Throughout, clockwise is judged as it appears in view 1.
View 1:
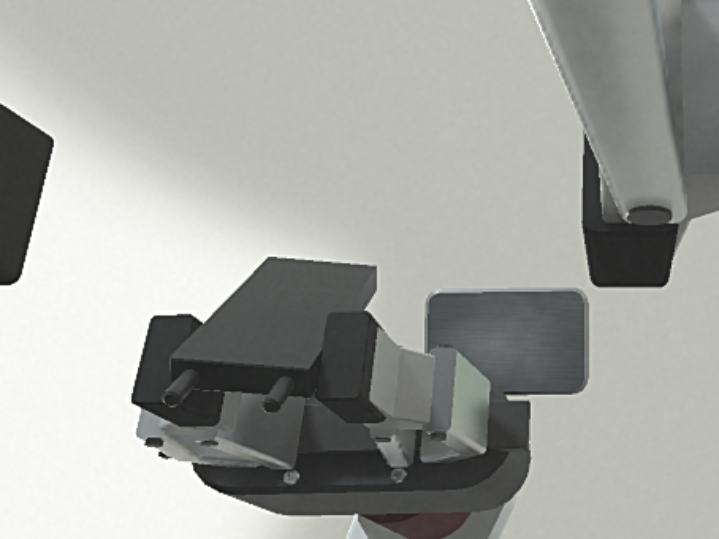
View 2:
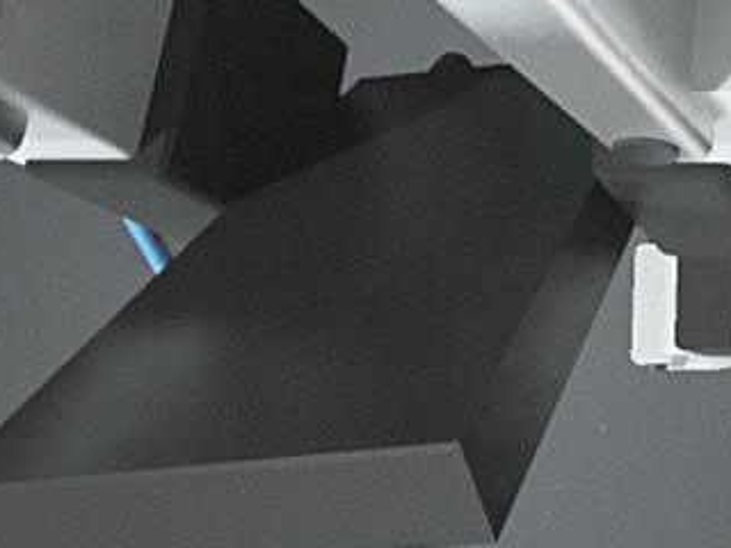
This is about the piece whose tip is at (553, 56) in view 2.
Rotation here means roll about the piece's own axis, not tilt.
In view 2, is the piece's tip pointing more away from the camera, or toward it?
away
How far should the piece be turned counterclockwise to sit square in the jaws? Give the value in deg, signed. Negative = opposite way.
7
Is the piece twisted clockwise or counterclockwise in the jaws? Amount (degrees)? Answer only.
clockwise, 7°
